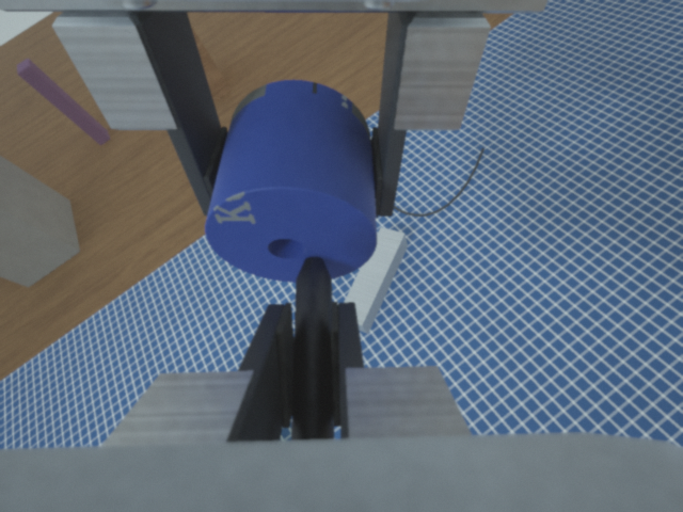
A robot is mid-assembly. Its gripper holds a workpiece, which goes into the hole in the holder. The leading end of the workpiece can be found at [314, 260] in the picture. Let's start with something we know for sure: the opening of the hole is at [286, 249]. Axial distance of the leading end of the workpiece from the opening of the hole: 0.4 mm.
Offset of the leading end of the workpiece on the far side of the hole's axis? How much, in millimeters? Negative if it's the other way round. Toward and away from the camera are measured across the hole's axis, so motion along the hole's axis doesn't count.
3.8

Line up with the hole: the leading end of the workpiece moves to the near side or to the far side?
Near side

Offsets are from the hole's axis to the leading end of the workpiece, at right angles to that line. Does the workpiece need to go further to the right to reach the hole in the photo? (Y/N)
N

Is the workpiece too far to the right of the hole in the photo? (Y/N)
Y

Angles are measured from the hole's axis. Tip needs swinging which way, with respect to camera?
Away from the camera.

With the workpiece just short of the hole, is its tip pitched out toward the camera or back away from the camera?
Out toward the camera

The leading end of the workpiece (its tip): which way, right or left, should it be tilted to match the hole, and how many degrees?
Right, 2°

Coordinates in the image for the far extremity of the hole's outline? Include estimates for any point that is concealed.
[286, 258]

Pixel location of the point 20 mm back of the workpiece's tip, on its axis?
[313, 336]

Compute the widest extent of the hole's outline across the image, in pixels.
38 px

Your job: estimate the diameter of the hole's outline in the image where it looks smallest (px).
20 px

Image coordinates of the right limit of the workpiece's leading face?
[323, 260]

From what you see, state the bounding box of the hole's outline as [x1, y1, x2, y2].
[267, 238, 305, 258]

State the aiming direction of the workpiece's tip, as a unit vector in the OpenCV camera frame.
[-0.03, -0.91, 0.41]

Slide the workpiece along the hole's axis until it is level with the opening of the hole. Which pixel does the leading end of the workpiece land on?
[314, 258]
